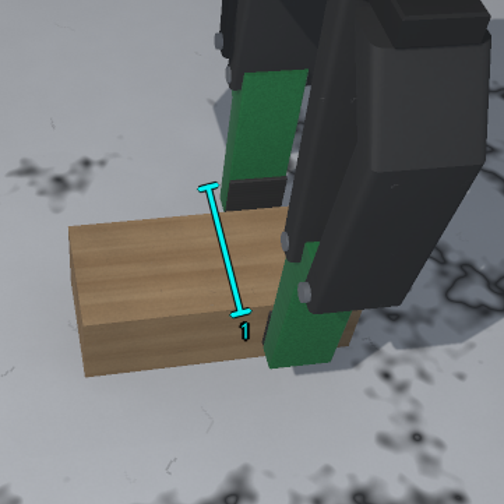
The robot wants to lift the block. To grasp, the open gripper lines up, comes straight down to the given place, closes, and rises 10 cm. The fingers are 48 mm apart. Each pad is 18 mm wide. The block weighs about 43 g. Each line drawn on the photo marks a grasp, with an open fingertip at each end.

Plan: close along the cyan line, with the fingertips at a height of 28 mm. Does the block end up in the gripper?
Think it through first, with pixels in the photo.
Open fingertips: (208, 187) and (240, 313)
Way in: clear.
Between the pads: nothing. They close 4 mm short of it.
Answer: No
